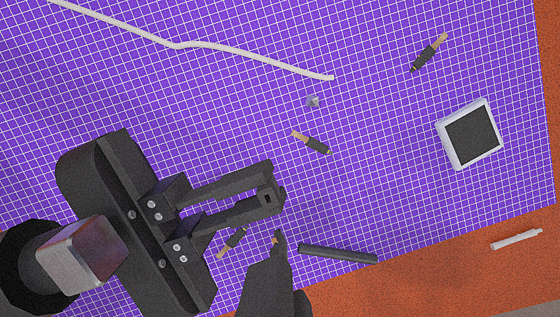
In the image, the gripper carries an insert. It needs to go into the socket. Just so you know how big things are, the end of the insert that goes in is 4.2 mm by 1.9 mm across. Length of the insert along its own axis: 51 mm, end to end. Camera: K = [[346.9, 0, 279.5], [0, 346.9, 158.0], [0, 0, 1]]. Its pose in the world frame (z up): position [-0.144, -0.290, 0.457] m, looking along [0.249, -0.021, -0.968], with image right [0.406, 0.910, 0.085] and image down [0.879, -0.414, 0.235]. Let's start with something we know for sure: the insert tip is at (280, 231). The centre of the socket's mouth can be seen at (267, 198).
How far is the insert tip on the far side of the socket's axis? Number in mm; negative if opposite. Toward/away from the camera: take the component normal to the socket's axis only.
7.2

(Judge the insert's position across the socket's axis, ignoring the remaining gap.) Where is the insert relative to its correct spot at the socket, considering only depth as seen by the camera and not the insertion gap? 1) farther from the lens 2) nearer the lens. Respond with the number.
1

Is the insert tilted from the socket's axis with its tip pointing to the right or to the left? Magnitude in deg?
0 degrees

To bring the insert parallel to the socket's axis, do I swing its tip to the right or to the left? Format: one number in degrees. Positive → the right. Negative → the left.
0

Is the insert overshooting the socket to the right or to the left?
right

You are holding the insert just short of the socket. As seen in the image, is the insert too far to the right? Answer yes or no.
Yes

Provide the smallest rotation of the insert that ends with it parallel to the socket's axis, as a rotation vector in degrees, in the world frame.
[0, 0, 0]

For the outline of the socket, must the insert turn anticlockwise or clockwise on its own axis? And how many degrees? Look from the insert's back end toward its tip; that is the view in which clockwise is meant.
Unclear from this view: somewhere between 29 degrees clockwise and 2 degrees anticlockwise. A closer look or another angle would help.

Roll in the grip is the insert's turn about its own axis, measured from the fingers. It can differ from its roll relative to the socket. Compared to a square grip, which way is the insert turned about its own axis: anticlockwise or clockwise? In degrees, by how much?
Can't tell exactly from this view: somewhere between 26 degrees clockwise and 5 degrees anticlockwise. I'd look again from closer, or from another side.

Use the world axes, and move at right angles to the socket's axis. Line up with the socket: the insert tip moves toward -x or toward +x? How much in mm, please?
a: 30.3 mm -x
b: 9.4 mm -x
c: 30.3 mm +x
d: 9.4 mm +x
b

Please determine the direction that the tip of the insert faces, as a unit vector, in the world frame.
[-0.01, 0.10, -1.00]

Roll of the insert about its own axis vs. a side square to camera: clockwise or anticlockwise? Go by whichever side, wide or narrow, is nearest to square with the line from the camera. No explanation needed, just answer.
Anticlockwise
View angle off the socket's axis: 23 degrees
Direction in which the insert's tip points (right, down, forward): [0.00, -0.28, 0.96]
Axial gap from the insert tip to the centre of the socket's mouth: 20.5 mm
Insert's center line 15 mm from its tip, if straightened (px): (280, 249)
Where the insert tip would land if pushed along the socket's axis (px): (280, 212)
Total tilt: 0 degrees
